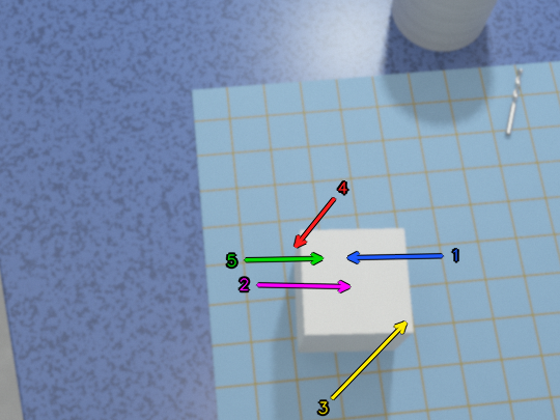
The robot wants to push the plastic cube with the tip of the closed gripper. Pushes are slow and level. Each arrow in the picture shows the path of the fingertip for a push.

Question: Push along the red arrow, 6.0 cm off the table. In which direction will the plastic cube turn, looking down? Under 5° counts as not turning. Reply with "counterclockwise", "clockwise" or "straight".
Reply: counterclockwise
